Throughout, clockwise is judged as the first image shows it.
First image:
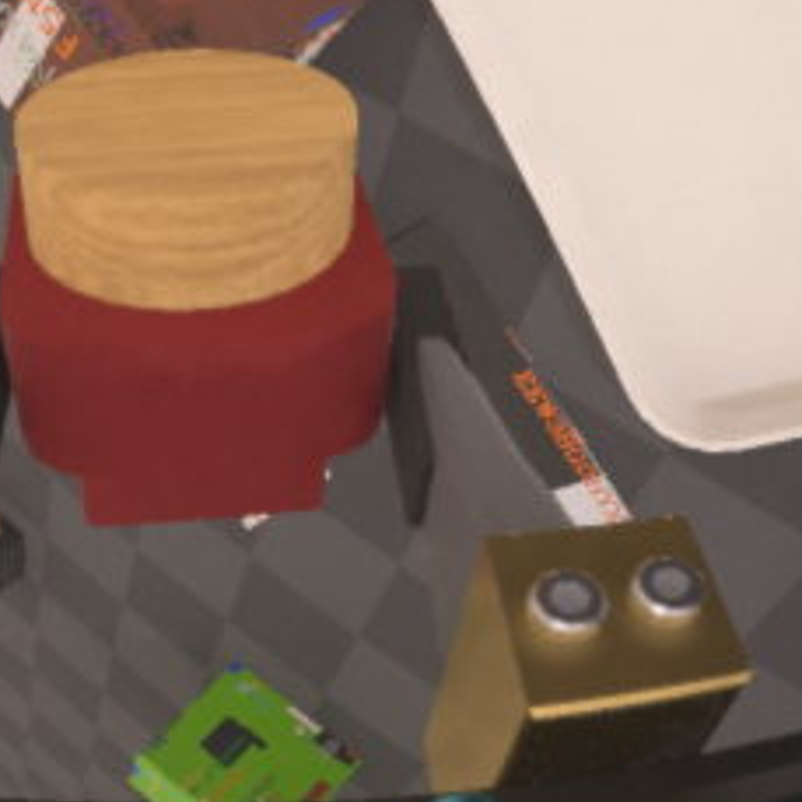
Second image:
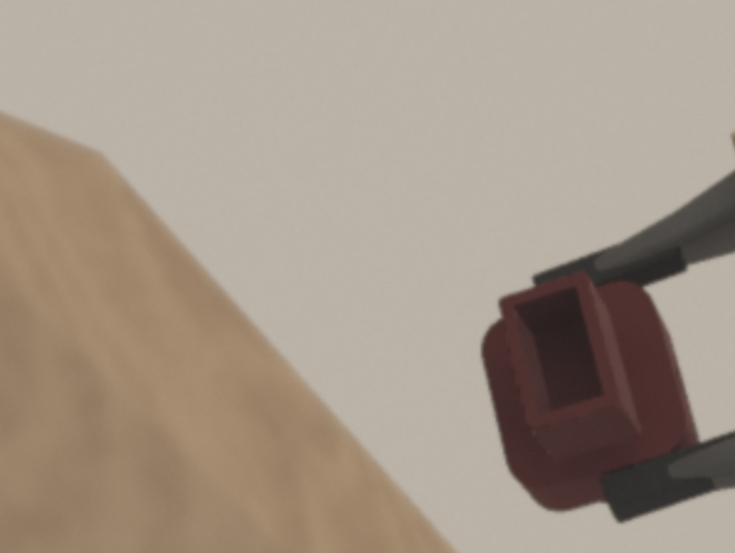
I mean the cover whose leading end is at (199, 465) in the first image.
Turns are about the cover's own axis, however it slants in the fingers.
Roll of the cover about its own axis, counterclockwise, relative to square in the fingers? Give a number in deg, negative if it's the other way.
+4
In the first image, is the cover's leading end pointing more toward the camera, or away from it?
away
